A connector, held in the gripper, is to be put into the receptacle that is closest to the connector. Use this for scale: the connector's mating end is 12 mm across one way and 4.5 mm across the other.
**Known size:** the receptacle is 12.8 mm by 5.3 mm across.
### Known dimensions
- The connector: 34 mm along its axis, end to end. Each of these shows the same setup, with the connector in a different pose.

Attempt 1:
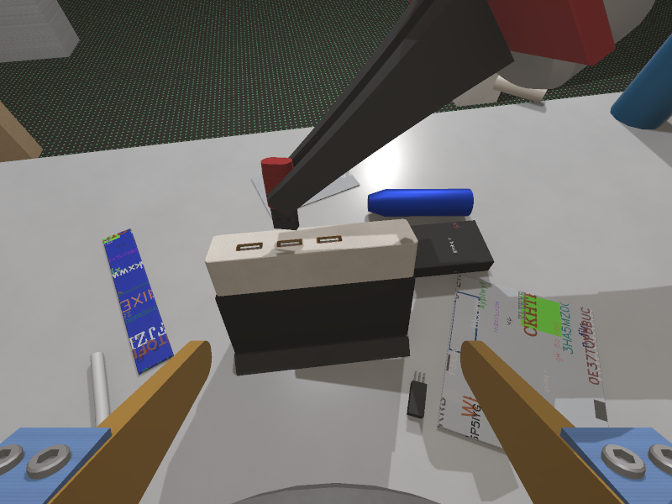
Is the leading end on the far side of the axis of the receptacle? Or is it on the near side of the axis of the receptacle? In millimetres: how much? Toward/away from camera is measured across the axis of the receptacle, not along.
Near side, 0.1 mm
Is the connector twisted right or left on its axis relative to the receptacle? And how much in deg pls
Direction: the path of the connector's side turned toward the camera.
Left, 19°
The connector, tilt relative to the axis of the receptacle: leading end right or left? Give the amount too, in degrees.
0°
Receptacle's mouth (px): (289, 243)

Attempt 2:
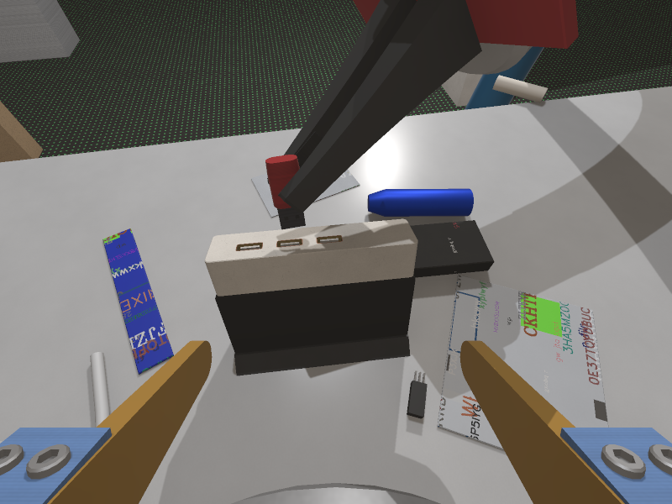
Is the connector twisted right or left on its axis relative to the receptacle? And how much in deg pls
Right, 6°
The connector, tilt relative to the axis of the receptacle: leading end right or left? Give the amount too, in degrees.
Right, 2°
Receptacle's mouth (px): (289, 243)

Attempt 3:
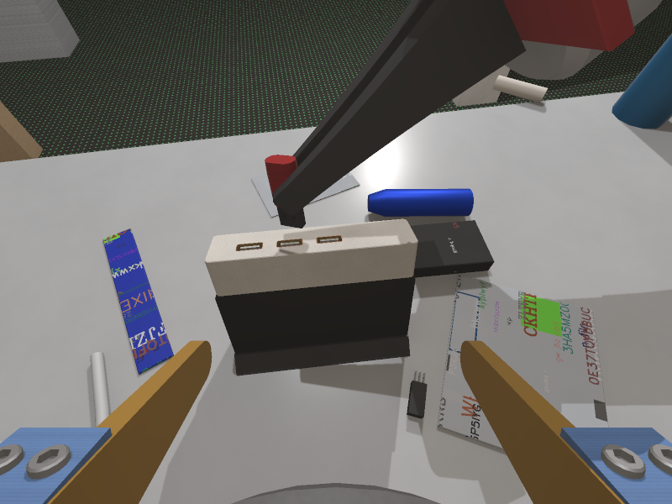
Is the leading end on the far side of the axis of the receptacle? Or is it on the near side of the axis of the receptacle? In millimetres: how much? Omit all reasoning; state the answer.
Near side, 0.9 mm
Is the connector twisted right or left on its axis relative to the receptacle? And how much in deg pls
Left, 28°
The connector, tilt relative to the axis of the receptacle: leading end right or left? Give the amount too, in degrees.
Right, 3°
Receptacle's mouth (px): (289, 243)

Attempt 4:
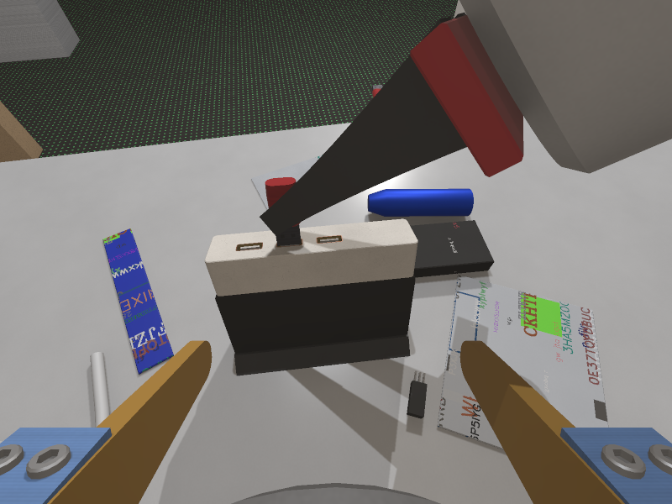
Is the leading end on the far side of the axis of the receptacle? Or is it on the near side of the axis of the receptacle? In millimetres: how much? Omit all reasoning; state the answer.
Near side, 0.1 mm
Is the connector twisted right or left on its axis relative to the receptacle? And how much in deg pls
0°
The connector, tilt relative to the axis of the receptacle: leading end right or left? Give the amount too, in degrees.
0°
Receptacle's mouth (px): (289, 243)
